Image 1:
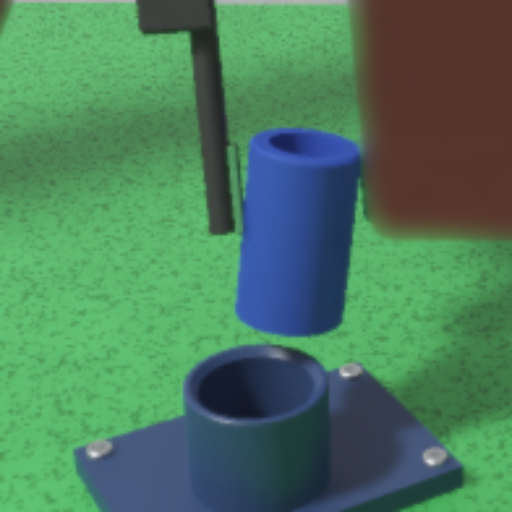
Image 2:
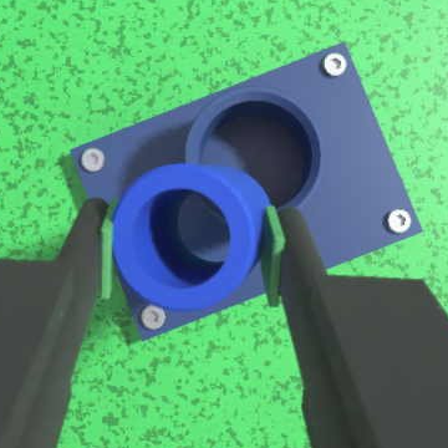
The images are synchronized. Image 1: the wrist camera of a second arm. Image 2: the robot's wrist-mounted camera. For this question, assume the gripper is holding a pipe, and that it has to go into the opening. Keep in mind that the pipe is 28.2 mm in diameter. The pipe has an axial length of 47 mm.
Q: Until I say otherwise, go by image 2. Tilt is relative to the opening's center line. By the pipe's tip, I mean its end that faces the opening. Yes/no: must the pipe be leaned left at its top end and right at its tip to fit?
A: no
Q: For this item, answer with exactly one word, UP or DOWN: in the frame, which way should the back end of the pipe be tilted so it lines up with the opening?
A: UP
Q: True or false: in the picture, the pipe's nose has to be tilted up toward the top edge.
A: False
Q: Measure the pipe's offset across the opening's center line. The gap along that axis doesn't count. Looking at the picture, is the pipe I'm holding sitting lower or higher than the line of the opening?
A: lower
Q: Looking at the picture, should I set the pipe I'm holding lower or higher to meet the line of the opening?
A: higher
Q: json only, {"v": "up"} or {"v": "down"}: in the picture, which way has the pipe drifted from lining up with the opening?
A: {"v": "down"}
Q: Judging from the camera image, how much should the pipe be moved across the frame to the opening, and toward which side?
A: 10.0 mm toward the right
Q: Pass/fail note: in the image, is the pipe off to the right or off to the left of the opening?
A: Off to the left
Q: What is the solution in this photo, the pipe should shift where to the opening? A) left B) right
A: B
